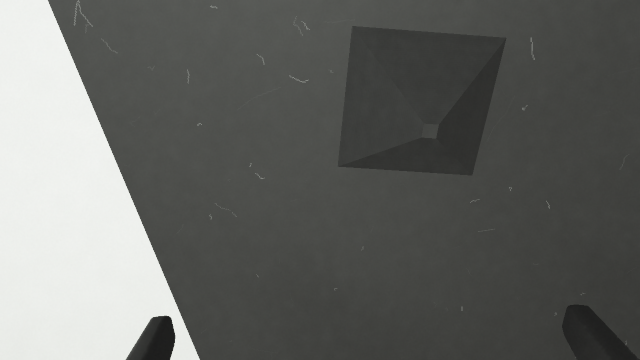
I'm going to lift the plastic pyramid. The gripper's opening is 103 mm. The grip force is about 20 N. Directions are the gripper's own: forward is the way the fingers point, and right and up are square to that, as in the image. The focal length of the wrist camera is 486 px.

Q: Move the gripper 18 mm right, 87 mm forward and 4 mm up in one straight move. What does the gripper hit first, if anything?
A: The table
